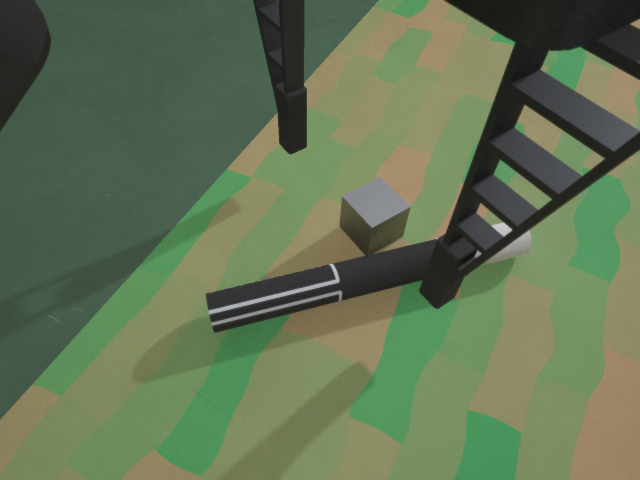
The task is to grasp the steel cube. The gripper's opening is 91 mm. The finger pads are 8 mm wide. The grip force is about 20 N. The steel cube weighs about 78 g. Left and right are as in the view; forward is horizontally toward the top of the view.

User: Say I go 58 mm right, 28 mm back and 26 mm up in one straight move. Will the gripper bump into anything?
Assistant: No.
